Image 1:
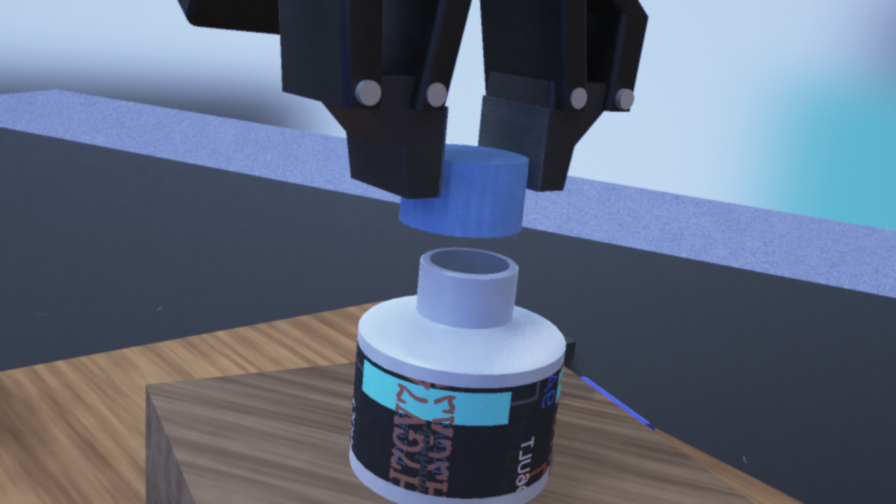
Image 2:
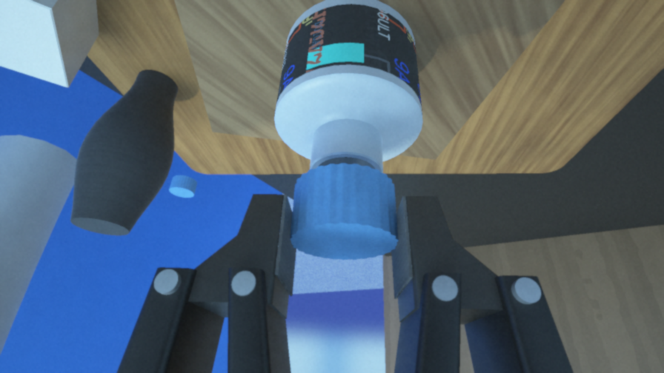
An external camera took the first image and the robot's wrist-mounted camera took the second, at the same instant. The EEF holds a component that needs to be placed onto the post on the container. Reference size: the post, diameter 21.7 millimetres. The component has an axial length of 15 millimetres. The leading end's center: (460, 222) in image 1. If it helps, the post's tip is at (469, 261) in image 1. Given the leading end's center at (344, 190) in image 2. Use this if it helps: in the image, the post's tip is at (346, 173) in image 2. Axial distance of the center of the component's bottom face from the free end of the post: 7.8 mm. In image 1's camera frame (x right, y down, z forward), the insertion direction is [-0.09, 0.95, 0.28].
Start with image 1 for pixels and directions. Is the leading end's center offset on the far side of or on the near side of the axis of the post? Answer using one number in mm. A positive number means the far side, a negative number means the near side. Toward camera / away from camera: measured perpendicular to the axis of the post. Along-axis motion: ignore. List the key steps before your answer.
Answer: Image 1: leading end at (460, 222), post at (469, 261)
Image 2: leading end at (344, 190), post at (346, 173)
Let g be the gap along the axis, d the offset away from image 1's camera, and s the offset to the right in image 1
s ≈ -2.9 mm
In image 1 it looks 8.3 mm out along the axis: 0.96 g + 0.29 d = 8.3
In image 2 it looks 4.7 mm out along the axis: 0.87 g - 0.39 d + 0.31 s = 4.7
Solving: g = 7.8 mm, d = 2.9 mm
Answer: 2.9
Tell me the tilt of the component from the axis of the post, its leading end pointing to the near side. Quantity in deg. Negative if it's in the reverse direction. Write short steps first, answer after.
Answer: If it were straight, the component would be seen about 75° from end-on
It's seen about 78° from end-on
Its tail end leans 78 - 75 = 3° to the far side, so its leading end points to the near side
Answer: 3
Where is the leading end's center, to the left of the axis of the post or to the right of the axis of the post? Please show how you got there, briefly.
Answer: Leading end at (460, 222), post at (469, 261)
Gap along the axis ≈ 7.8 mm
Pushed straight on, it lands at (457, 256)
Its miss has a component of 13.0 px left
Scale that way ≈ 4.52 px/mm
Offset = 13.0 / 4.52 = 2.9 mm
Answer: left
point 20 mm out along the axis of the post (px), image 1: (478, 172)
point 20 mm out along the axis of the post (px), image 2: (344, 237)
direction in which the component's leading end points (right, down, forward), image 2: [0.03, -0.87, 0.50]
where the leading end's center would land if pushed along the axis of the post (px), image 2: (345, 165)
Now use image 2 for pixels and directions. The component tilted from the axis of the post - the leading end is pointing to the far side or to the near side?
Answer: far side
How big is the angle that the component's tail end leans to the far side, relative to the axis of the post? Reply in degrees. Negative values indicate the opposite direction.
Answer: -2
